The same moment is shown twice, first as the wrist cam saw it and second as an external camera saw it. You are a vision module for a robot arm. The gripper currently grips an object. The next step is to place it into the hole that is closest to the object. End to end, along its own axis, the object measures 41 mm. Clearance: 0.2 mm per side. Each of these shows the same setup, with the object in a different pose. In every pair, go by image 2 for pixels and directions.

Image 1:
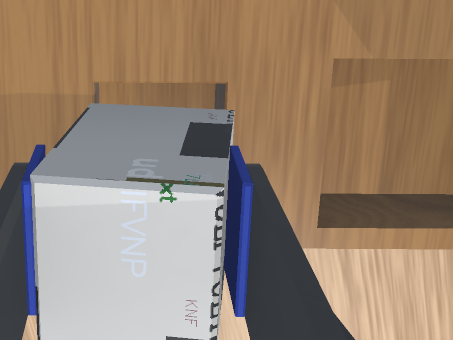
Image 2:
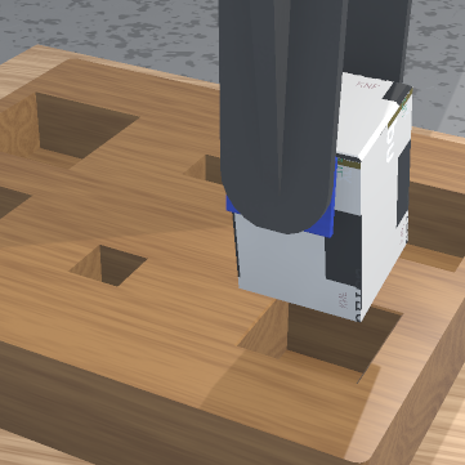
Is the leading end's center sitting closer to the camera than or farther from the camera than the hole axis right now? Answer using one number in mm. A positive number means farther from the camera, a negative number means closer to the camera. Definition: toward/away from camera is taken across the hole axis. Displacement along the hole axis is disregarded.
0.0

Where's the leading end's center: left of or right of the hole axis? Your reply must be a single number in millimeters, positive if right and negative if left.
0.0

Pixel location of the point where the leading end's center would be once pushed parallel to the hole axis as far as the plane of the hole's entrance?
(320, 328)

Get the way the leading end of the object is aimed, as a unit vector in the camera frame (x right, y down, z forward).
[0.07, 0.78, 0.62]

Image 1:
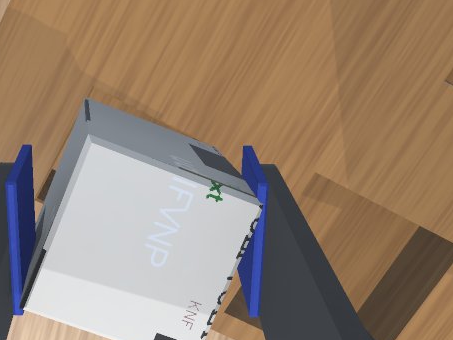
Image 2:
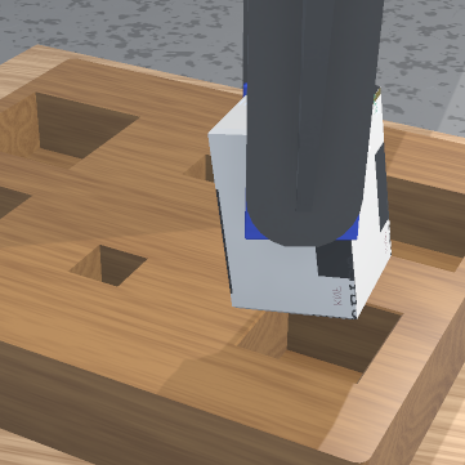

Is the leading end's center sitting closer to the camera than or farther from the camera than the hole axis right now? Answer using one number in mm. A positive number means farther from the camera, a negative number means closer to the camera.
0.3

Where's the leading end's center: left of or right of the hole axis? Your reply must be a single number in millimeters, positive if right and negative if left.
-2.1

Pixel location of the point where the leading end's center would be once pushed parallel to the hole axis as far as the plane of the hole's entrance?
(311, 327)

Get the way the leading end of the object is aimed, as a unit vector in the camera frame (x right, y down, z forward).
[0.12, 0.89, 0.44]

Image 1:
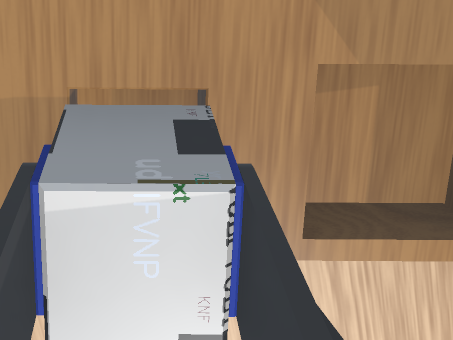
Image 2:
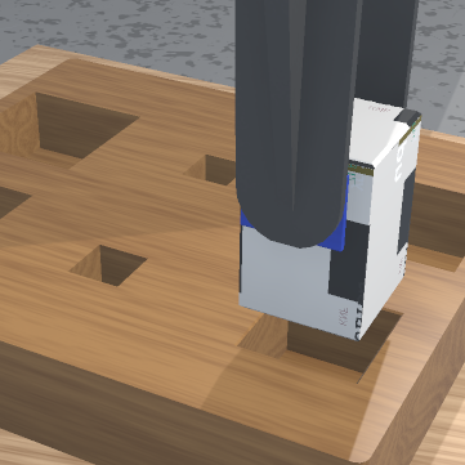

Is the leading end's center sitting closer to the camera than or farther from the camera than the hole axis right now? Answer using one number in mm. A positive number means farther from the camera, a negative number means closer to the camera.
0.0

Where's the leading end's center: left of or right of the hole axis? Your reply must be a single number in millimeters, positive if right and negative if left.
0.0

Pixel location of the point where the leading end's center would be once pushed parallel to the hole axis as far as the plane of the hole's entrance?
(320, 328)

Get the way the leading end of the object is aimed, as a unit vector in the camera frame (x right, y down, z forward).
[-0.02, 0.86, 0.51]

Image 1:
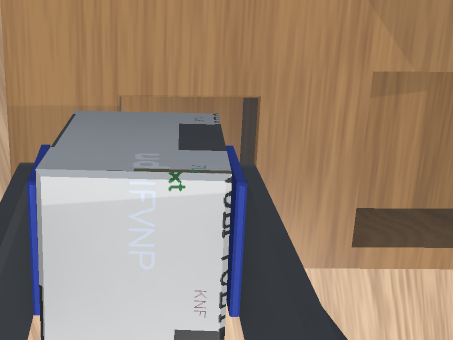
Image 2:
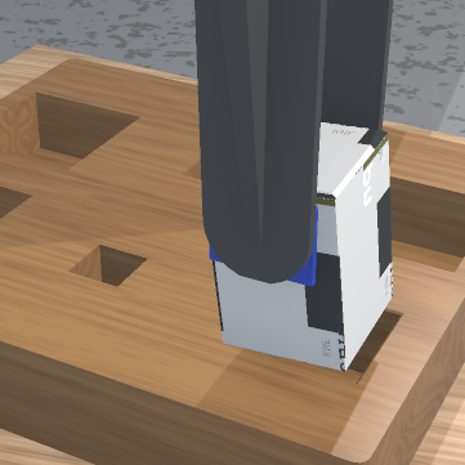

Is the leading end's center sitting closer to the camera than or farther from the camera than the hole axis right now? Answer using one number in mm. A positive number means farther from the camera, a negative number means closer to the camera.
-8.1

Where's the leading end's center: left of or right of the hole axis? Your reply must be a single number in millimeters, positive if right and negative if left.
-2.5

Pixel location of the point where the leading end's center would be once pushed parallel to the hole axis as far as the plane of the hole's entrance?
(308, 350)

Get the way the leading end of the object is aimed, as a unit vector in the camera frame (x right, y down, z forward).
[0.09, 0.85, 0.52]
